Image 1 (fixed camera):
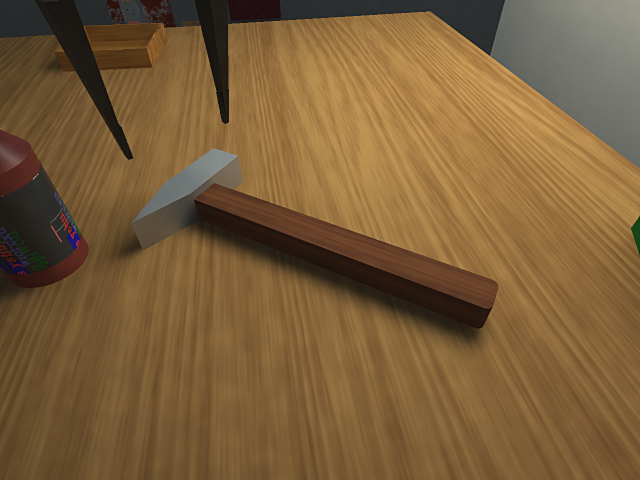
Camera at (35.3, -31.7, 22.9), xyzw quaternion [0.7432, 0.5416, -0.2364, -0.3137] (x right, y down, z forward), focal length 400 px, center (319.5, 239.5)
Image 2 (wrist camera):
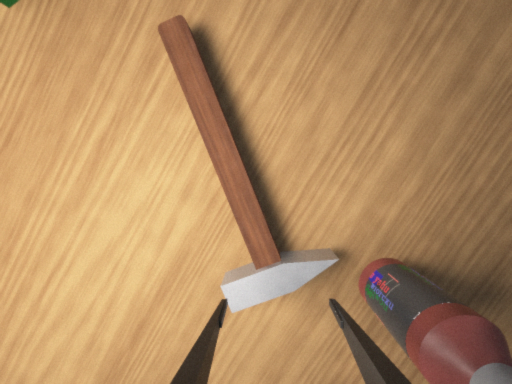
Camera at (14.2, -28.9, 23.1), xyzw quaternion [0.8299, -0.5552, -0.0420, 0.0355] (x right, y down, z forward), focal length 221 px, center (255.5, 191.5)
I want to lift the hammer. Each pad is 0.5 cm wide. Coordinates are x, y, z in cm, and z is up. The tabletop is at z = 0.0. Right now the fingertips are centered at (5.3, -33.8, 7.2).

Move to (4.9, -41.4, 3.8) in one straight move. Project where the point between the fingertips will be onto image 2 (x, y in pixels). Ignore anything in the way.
(349, 313)

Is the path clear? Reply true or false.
false

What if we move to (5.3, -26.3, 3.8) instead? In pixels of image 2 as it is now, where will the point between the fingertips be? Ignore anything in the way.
(198, 248)

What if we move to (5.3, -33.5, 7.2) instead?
(274, 299)

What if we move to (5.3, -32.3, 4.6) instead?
(259, 277)

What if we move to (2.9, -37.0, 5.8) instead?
(300, 330)

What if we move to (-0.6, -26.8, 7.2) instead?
(166, 331)
